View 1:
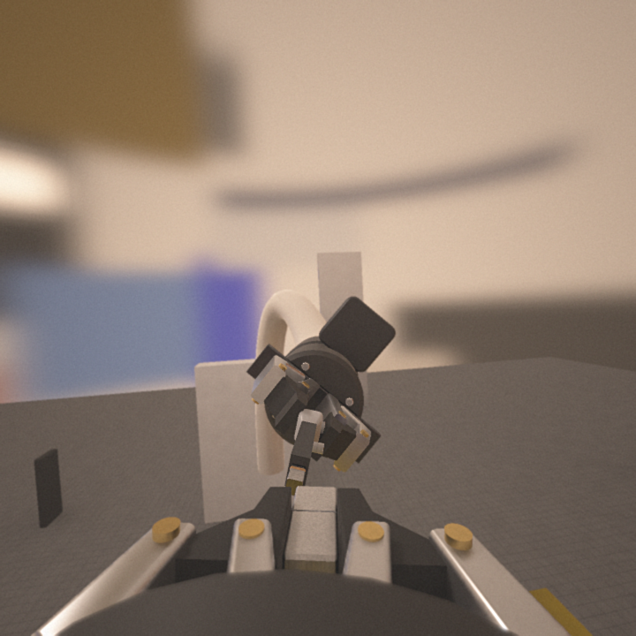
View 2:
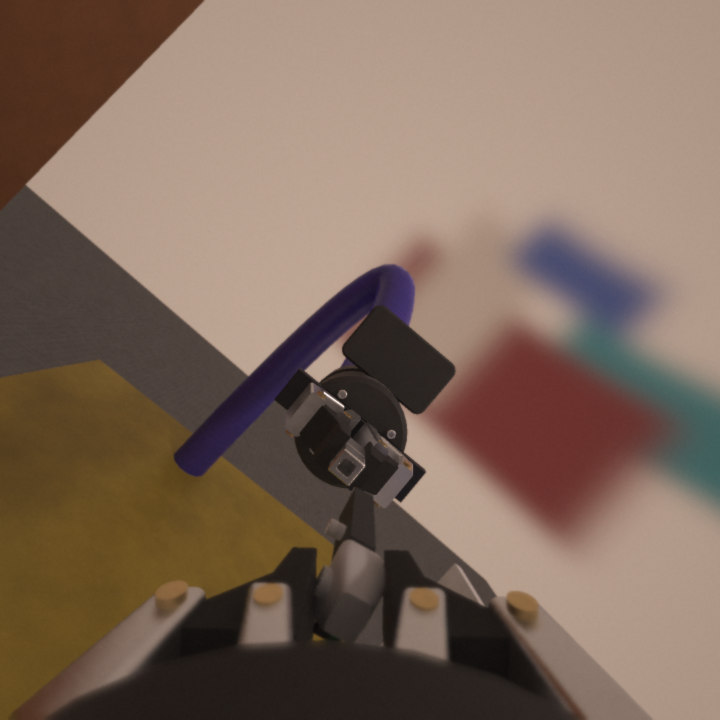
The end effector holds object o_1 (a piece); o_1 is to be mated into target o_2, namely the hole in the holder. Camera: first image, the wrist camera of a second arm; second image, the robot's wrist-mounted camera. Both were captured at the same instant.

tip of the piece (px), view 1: (293, 487)
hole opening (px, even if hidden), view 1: (316, 506)

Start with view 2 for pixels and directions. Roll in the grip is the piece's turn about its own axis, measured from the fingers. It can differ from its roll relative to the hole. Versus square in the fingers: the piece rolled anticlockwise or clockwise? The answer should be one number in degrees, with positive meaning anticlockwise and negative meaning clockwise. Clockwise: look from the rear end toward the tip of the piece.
-27
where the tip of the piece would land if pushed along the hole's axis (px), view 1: (288, 512)
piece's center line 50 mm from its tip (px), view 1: (308, 427)
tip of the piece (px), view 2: (357, 495)

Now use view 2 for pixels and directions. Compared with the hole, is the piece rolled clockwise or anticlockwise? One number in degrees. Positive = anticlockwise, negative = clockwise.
11

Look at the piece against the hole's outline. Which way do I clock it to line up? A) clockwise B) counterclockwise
A
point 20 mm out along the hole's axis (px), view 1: (319, 468)

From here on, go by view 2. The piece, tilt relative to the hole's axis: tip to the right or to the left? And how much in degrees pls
right, 1°
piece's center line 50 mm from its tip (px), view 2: (350, 586)
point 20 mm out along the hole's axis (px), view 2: (343, 486)
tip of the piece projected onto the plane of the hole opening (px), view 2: (358, 483)

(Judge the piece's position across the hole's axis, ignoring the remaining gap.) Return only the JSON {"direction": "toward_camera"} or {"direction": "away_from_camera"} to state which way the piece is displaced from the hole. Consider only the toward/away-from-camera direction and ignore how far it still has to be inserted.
{"direction": "away_from_camera"}

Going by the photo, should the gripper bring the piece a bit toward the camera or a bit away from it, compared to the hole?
A bit toward the camera, 5.6 mm.

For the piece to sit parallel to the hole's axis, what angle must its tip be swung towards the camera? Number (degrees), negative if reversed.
1
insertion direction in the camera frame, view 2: [0.01, -0.01, 1.00]
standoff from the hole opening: 11.8 mm

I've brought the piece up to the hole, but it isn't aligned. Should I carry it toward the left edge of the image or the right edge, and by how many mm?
The left edge, 5.0 mm
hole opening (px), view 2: (346, 467)

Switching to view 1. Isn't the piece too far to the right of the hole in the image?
No
